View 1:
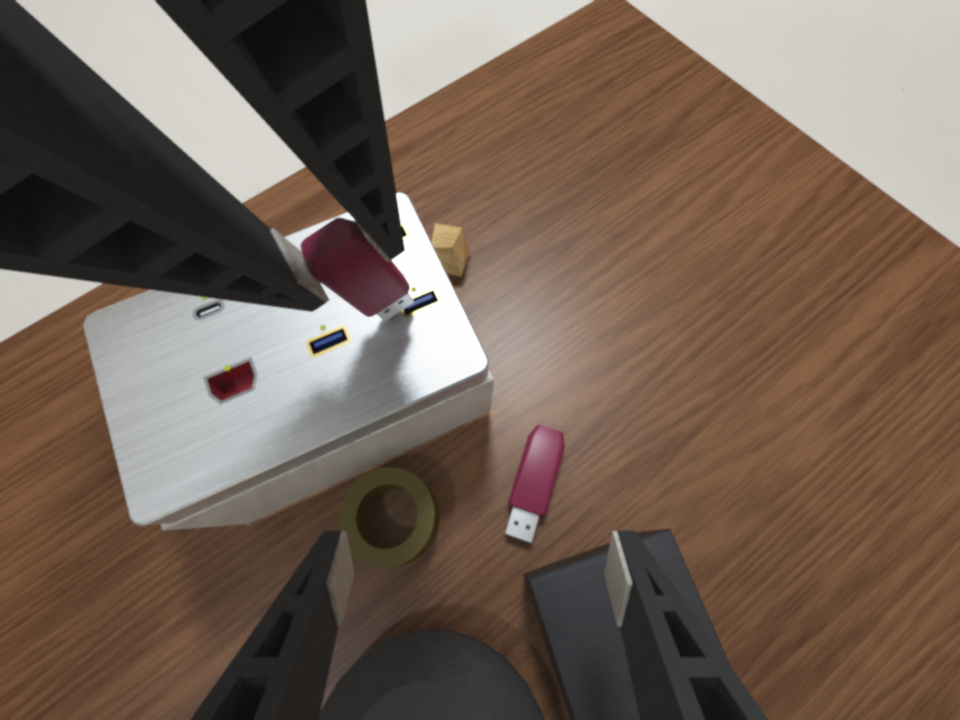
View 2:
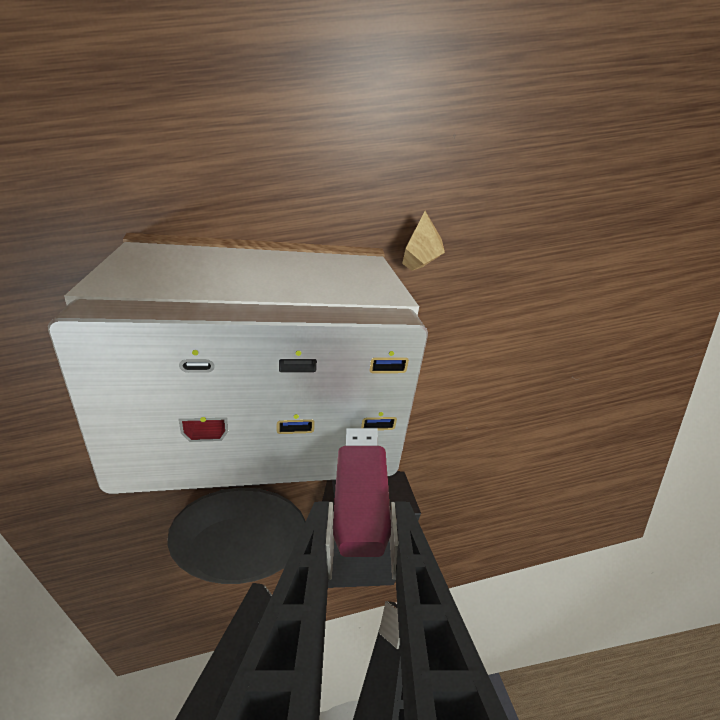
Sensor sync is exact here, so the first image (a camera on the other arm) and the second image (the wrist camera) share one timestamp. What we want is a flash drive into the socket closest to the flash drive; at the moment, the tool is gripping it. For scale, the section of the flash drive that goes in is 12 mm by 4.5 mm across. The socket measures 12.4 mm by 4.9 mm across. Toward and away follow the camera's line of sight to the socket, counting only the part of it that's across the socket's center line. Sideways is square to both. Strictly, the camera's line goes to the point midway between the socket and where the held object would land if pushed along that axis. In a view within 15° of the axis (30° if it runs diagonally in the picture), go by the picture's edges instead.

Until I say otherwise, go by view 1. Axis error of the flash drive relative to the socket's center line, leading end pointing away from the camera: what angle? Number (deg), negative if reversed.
0
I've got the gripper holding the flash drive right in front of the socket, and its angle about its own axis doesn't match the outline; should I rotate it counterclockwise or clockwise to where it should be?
Rotate it 6° clockwise.
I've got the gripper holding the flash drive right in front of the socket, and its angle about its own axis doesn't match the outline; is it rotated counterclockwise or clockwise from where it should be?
It's rotated 6° counterclockwise from where it should be.
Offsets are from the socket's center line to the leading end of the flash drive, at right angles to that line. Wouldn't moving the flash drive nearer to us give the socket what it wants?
No
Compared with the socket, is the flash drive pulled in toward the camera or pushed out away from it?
Pulled in
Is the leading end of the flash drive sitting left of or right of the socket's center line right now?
Left
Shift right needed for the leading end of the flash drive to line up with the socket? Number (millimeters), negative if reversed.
+8
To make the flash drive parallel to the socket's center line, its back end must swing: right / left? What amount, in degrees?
11° right
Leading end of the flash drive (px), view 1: x=396, y=306
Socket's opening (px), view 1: x=419, y=302
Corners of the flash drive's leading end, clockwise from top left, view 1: x=378, y=311, x=408, y=291, x=414, y=302, x=384, y=321
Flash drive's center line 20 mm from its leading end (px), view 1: x=373, y=285
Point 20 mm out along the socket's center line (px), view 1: x=412, y=276
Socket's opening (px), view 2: x=379, y=423
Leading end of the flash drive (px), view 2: x=361, y=432
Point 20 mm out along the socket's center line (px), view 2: x=390, y=460
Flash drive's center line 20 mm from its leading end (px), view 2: x=361, y=470
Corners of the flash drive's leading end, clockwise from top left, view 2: x=346, y=428, x=377, y=428, x=377, y=436, x=346, y=436
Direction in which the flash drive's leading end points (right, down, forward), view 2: [0.00, -0.50, 0.86]
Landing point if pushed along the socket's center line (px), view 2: x=359, y=424
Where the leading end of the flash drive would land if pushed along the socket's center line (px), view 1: x=398, y=311
